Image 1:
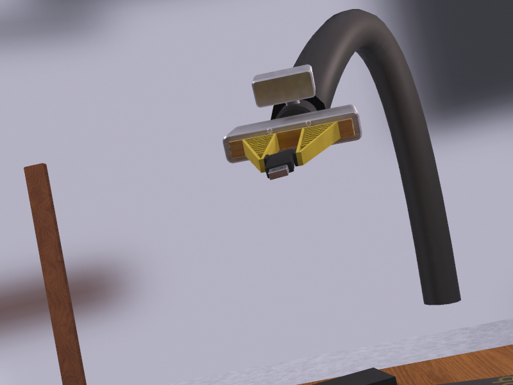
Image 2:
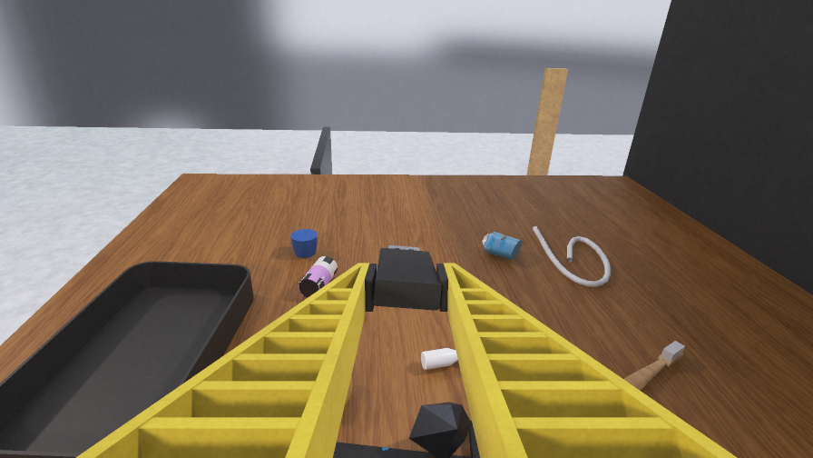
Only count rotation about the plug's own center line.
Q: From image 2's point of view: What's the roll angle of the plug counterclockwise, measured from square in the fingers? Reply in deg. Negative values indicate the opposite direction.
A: -5
